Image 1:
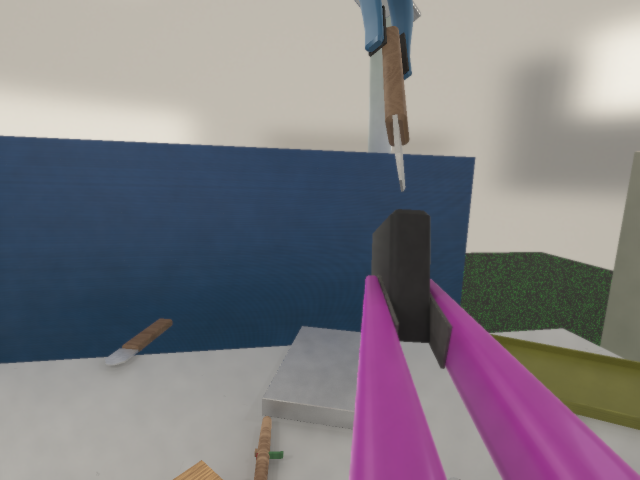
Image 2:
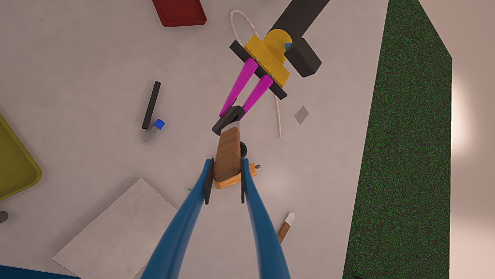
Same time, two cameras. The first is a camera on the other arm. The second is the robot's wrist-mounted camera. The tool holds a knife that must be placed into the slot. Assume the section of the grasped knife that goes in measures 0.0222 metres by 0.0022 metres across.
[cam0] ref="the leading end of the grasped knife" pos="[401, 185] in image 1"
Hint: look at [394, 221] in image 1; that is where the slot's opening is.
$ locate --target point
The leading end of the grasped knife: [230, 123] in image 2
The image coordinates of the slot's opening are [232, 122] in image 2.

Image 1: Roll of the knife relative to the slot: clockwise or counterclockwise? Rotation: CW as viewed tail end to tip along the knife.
clockwise
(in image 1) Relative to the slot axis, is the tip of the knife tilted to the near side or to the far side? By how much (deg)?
22° to the near side
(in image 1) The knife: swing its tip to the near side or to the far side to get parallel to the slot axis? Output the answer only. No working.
far side
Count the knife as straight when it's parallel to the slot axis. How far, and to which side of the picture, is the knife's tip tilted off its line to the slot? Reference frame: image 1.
4° to the right
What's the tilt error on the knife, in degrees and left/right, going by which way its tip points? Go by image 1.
4° right
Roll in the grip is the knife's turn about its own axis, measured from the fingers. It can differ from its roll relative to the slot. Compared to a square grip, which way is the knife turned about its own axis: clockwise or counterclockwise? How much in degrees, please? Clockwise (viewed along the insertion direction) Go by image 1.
28° counterclockwise
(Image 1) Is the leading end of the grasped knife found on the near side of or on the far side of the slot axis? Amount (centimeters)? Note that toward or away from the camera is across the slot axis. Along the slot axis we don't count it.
0.56 cm to the far side
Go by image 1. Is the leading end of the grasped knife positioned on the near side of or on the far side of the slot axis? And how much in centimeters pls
0.56 cm to the far side
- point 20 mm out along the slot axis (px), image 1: [395, 173]
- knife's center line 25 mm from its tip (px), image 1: [398, 143]
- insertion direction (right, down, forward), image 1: [-0.06, 0.99, -0.16]
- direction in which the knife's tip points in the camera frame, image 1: [-0.07, 0.85, -0.52]
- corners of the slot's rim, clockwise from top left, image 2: [237, 114], [239, 115], [227, 130], [225, 128]
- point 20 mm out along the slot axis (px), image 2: [236, 122]
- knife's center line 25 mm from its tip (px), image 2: [230, 131]
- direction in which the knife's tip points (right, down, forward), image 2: [-0.05, -0.40, 0.92]
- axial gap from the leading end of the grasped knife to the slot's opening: 1.65 cm
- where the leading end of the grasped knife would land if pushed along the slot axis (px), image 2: [227, 123]
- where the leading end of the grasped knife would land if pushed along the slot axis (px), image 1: [400, 224]
